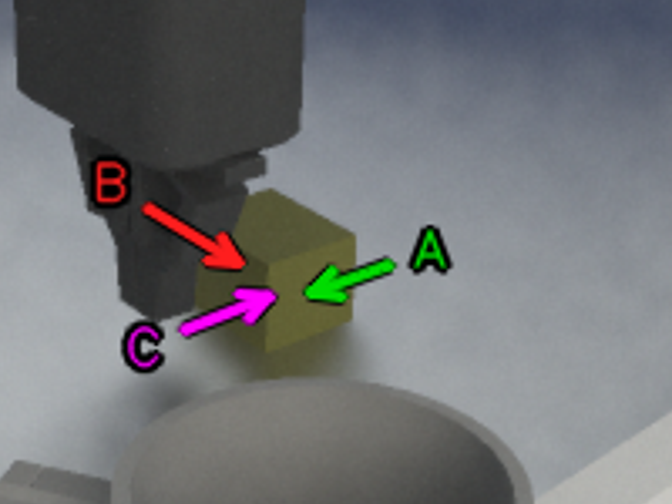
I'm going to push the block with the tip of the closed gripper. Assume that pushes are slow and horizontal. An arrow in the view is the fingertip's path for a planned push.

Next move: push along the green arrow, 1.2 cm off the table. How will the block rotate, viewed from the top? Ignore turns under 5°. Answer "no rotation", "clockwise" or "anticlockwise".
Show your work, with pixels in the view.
The push goes from [388, 265] to [311, 292].
In the view, it goes mostly left.
The center of mass is at [268, 267]. Projected to the push's height, it's at [268, 276].
The push's line passes below the center of mass.
Pushing left, below the center of mass, turns it clockwise.
Answer: clockwise
